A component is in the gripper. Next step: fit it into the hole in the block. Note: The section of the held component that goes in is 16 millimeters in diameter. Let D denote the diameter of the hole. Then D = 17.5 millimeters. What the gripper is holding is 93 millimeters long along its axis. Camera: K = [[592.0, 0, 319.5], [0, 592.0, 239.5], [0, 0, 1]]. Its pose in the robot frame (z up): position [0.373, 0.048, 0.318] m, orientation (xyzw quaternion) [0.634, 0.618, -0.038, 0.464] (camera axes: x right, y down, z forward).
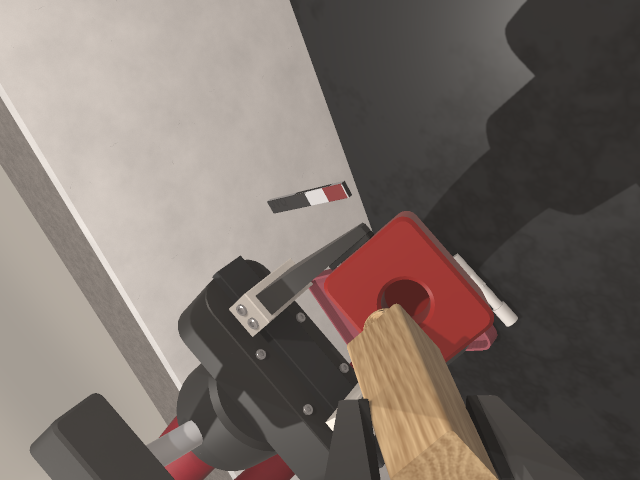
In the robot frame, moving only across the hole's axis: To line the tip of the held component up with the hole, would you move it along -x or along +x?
-x

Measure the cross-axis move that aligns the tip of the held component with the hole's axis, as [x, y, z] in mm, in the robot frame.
[-4.6, 4.3, -6.1]
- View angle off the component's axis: 18°

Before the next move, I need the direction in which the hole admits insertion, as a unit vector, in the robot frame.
[0.47, -0.51, -0.72]

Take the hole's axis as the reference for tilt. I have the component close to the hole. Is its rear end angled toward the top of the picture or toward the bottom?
Bottom

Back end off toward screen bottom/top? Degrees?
Toward screen bottom, 2°

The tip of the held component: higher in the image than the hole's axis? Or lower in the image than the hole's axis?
Lower

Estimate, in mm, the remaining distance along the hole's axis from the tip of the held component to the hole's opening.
Hard to tell when looking along the axis: probably 0 to 19 mm. A side view would settle it.
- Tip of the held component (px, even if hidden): x=386, y=330
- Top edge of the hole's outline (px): x=405, y=280

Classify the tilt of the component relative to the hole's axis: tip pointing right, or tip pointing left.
Left

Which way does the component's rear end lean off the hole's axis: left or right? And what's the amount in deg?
10° right
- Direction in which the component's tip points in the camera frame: [-0.01, -0.14, 0.99]
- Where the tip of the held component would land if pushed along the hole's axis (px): x=388, y=321
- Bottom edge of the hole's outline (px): x=405, y=328
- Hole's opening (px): x=405, y=304
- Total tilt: 11°
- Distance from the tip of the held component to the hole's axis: 9 mm
